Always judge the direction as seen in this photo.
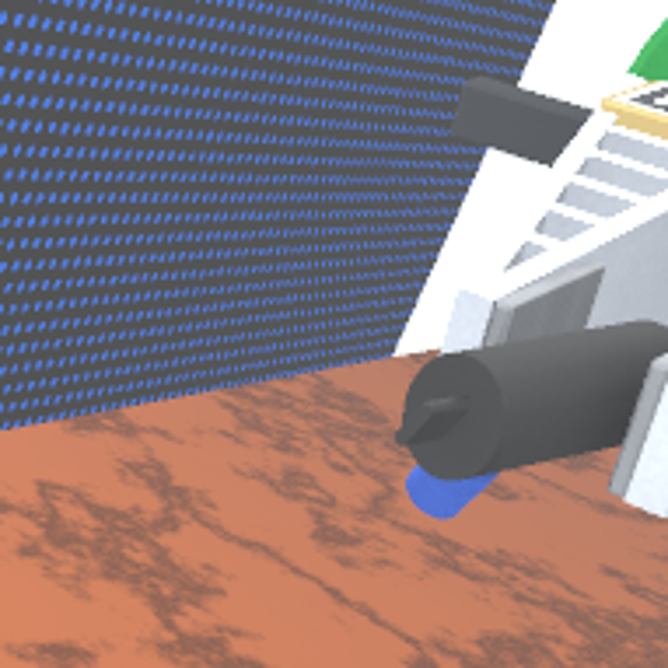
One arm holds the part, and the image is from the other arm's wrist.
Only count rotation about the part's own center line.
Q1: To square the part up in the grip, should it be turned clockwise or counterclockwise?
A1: Counterclockwise
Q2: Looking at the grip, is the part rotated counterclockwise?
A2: No
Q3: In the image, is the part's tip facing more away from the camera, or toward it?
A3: Toward
